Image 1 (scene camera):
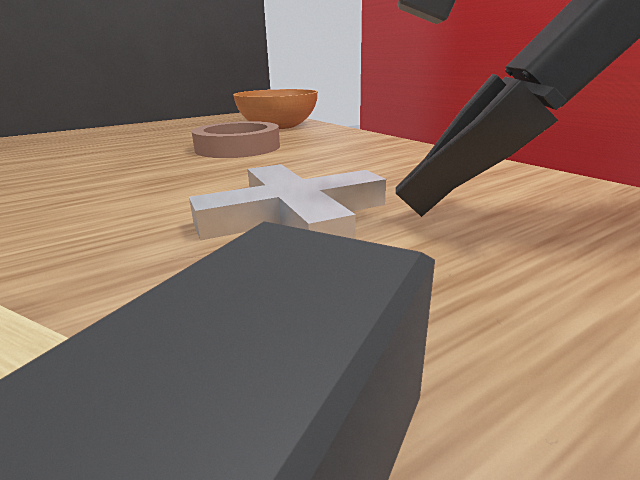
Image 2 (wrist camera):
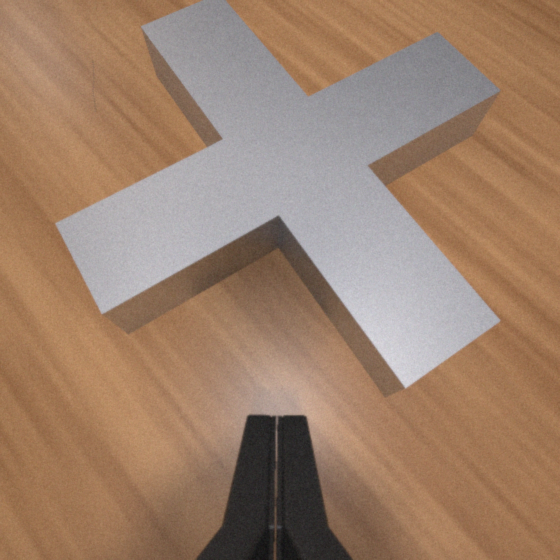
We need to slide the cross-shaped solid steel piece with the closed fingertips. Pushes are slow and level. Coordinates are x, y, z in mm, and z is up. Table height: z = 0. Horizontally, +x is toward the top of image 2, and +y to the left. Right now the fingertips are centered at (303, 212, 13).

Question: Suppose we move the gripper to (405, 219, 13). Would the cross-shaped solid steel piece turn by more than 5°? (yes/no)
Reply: yes

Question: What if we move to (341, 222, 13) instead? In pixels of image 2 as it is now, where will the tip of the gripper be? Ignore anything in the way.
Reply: (239, 297)
